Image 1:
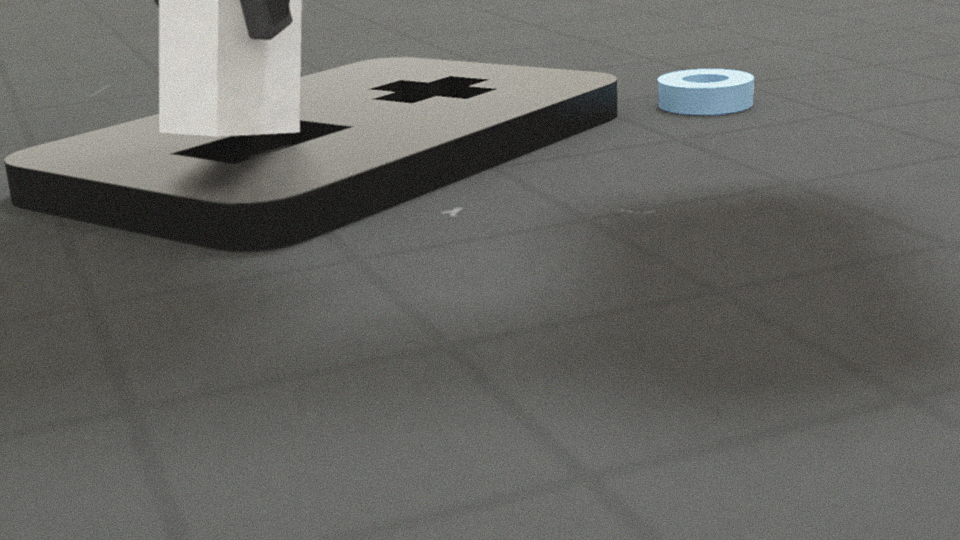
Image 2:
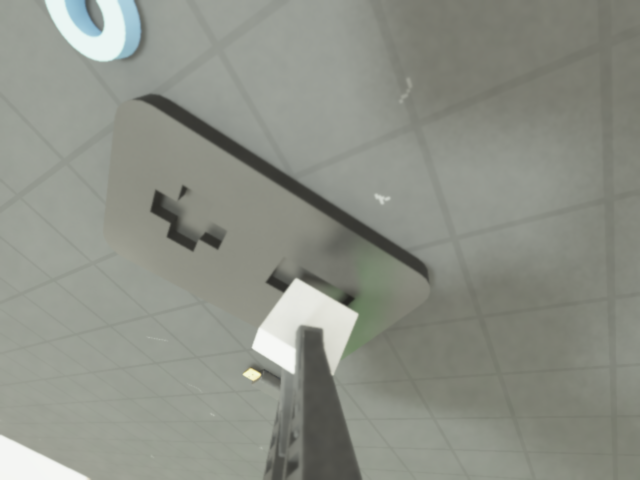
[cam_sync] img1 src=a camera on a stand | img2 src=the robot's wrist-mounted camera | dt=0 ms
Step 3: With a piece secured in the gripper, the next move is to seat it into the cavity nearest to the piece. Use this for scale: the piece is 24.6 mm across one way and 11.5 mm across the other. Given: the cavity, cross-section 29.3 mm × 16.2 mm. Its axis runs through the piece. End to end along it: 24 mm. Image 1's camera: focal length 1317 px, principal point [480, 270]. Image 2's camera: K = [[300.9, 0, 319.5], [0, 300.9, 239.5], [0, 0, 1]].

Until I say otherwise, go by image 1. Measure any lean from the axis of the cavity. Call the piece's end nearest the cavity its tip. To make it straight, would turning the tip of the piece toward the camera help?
No
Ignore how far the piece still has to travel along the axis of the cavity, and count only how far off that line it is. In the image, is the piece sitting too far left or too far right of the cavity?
Left
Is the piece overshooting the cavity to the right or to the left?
left
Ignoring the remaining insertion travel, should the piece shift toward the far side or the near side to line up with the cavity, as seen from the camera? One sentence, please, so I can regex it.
It should shift toward the far side.
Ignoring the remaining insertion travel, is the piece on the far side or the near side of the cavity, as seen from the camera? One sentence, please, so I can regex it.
It is on the near side.
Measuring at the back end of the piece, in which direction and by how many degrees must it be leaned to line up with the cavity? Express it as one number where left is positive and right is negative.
+7°
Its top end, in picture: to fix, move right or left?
left
